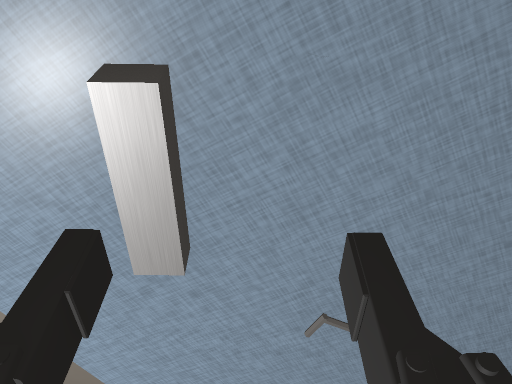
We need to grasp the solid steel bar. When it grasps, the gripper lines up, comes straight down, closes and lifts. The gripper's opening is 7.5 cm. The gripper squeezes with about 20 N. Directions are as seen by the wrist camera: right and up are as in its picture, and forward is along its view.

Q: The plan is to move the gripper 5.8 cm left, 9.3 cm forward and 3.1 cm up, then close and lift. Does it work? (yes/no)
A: yes
